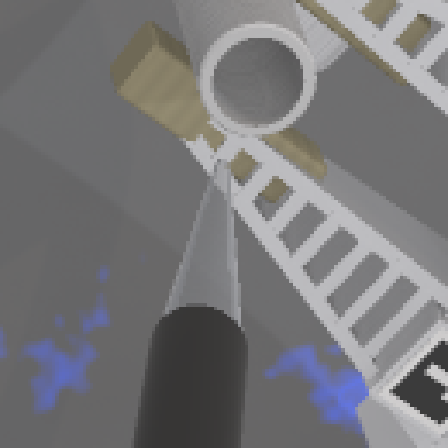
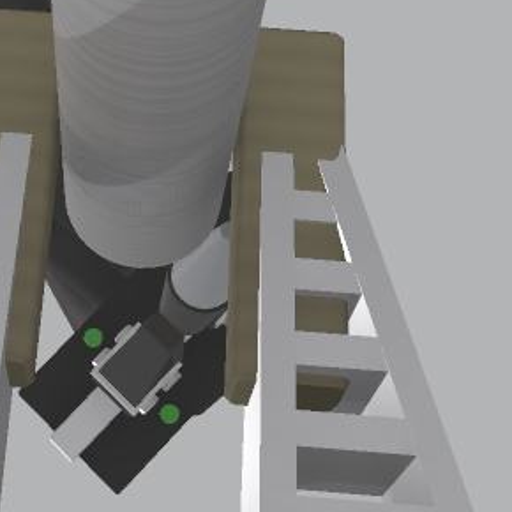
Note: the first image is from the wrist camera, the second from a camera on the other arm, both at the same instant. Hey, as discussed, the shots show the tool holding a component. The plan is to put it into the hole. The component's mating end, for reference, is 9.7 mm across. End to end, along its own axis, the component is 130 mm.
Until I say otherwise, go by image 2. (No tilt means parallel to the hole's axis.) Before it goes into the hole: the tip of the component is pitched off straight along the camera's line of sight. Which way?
Toward the lens

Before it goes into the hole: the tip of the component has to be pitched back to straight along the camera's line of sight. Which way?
Away from the lens

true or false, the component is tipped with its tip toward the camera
true

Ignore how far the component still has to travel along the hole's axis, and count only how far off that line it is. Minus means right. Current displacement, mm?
-9.3 mm

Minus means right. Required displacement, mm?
9.3 mm

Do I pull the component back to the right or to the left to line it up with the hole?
left
